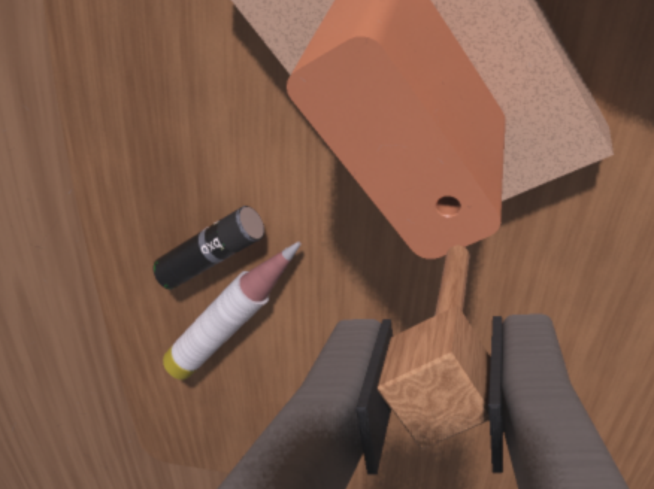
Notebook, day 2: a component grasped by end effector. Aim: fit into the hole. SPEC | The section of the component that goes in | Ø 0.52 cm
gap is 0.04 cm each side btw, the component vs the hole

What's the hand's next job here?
Tilt the component's tail end 16° away from the viewer, pivoting on its tip. Shift the component 3.7 mm to the left and 4.4 mm away from the viewer. Then push it straight in.
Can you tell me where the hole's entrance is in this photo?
(448, 206)
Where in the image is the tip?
(457, 256)
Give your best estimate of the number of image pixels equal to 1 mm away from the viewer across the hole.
3.2
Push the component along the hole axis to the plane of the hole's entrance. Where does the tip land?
(464, 194)
